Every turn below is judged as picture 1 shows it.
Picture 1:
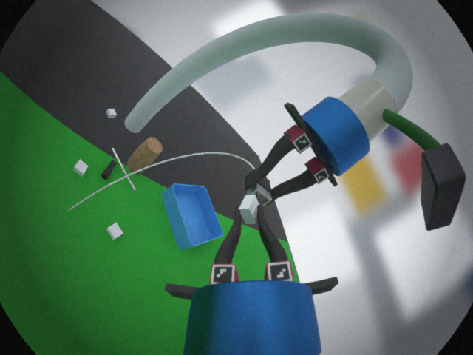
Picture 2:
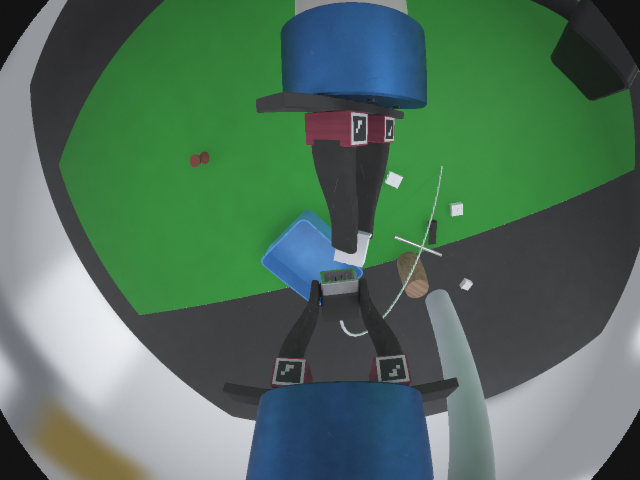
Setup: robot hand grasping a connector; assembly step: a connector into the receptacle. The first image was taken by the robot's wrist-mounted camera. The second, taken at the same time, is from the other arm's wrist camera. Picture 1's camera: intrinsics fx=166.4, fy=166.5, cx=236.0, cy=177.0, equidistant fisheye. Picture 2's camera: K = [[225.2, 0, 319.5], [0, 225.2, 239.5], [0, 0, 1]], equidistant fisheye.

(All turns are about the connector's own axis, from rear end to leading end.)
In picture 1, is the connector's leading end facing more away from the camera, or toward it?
away
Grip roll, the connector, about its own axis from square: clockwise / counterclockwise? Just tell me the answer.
counterclockwise
